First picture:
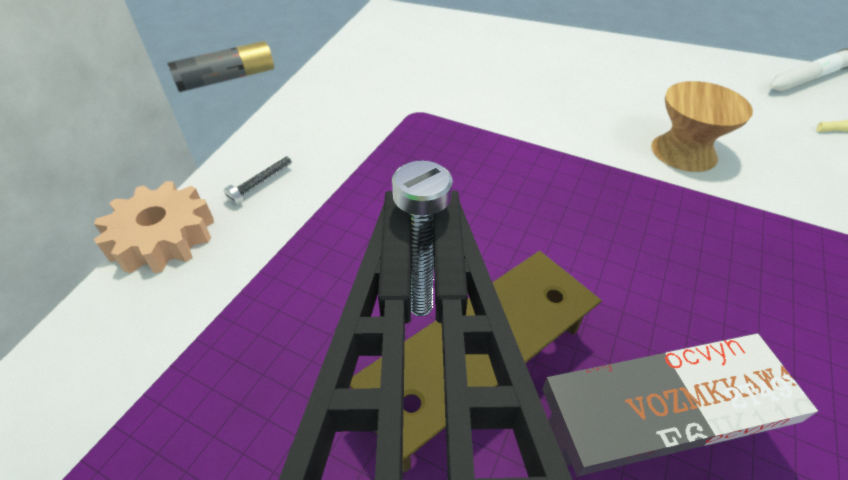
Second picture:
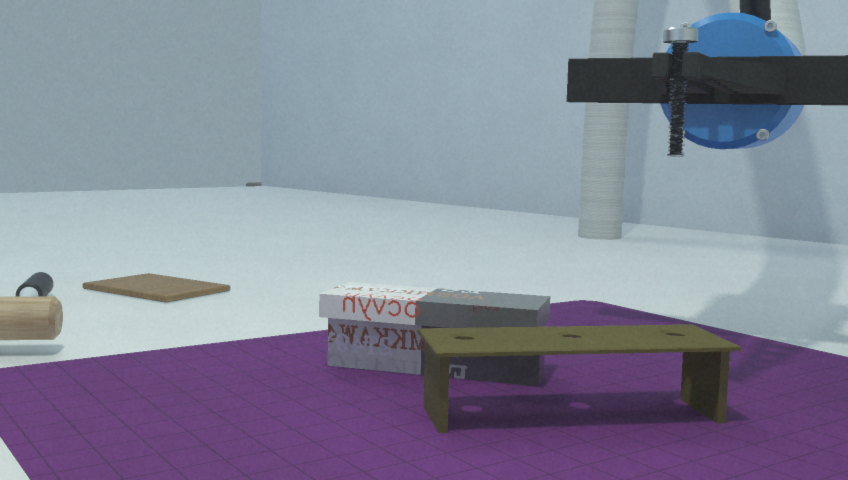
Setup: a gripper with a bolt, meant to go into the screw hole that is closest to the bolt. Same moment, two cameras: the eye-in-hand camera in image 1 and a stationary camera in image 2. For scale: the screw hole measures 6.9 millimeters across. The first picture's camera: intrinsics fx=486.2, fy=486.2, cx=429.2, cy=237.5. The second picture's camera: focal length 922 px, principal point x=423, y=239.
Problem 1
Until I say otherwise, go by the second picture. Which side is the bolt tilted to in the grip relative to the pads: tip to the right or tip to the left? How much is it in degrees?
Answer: Right, 1°
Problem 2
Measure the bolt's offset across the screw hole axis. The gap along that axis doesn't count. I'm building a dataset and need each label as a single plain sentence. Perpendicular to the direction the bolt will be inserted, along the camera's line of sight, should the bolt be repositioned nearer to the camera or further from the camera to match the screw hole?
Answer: It should be repositioned nearer to the camera.
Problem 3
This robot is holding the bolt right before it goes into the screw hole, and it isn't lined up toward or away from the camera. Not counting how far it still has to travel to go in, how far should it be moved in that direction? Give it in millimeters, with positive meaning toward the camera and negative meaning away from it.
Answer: +2.8 mm
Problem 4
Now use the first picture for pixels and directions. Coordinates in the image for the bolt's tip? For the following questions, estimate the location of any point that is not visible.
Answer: x=420, y=307
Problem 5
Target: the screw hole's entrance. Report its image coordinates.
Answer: x=411, y=402
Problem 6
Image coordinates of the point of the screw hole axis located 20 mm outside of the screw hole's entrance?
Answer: x=410, y=375
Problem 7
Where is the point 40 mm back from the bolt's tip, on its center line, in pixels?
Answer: x=422, y=188
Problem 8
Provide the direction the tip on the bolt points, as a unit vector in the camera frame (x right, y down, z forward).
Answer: [-0.02, 0.68, 0.74]
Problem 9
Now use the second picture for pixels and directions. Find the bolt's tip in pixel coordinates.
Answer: x=675, y=156
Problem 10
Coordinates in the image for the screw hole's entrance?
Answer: x=674, y=332
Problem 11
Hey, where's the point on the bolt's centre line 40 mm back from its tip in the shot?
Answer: x=680, y=36
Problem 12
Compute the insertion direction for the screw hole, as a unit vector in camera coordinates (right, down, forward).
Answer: [-0.02, 0.99, 0.11]
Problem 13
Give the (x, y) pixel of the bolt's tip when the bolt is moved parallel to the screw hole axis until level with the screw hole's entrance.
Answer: x=666, y=330
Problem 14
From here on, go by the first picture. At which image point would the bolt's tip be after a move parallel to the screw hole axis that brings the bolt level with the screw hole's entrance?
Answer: x=421, y=408
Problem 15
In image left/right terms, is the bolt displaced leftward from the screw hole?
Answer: No
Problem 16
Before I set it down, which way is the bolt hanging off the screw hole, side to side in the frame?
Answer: Right
